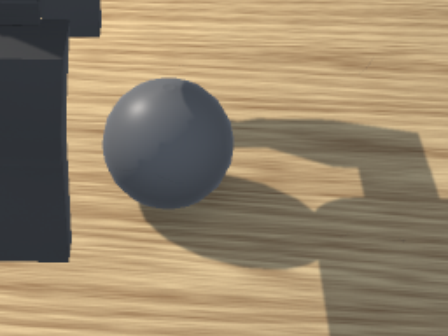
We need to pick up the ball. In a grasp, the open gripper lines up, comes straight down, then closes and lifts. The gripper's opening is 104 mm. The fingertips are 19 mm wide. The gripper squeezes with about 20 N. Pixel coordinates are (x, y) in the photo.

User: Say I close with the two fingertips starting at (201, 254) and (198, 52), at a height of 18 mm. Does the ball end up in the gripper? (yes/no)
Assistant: yes
